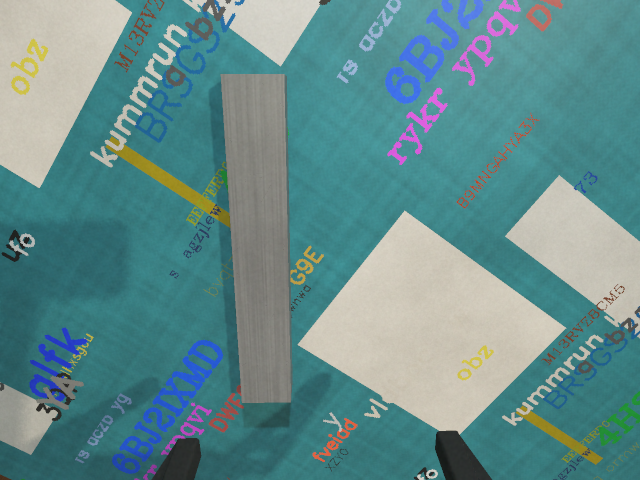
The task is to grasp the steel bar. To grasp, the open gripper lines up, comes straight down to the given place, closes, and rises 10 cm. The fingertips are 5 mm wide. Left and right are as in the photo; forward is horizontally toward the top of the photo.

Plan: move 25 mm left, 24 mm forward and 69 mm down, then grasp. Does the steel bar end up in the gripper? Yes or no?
Yes

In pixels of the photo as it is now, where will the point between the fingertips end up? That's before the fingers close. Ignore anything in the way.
(259, 280)

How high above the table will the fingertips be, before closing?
8 mm

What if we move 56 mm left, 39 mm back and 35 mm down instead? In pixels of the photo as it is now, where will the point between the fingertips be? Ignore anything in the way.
(180, 456)
